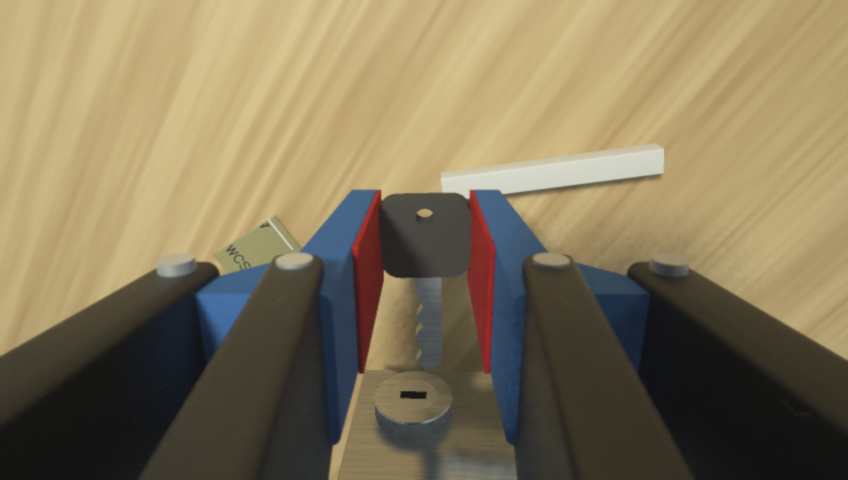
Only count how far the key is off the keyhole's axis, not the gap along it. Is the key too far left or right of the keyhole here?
right
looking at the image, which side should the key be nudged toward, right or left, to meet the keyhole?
left
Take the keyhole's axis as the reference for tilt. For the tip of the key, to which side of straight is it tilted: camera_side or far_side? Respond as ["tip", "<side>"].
["tip", "far_side"]
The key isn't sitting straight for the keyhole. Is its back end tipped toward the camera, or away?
Toward
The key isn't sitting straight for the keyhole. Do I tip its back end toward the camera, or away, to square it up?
Away
